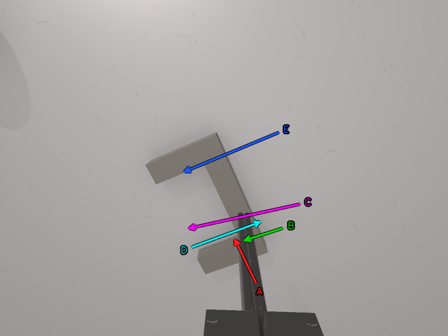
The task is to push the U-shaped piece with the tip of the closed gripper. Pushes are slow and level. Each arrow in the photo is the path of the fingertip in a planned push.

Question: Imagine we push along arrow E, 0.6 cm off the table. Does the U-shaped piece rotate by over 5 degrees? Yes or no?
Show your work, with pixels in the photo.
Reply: The push goes from [278, 132] to [185, 171].
In the photo, it goes mostly left.
The center of mass is at [219, 203].
The push's line passes above the center of mass.
Pushing left, above the center of mass, turns it counterclockwise.
Answer: Yes
